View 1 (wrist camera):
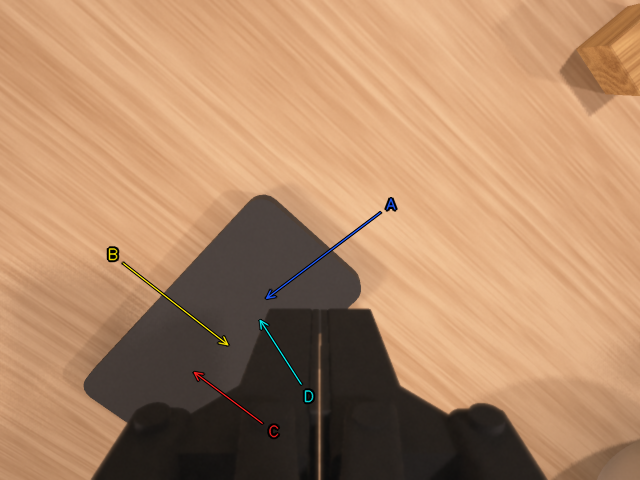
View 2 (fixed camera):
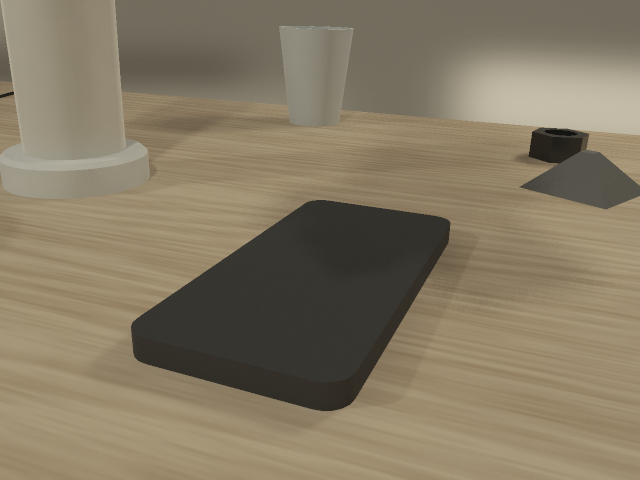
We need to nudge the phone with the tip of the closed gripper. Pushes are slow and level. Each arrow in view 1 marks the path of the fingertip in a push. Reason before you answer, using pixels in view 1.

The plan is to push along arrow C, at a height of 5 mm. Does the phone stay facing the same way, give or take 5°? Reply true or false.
Center of mass: (218, 336)
Path: (262, 423) to (194, 372)
Looking along the push, its line passes 29 mm left of the center of mass.
Pushing on the left turns it clockwise.
Answer: false
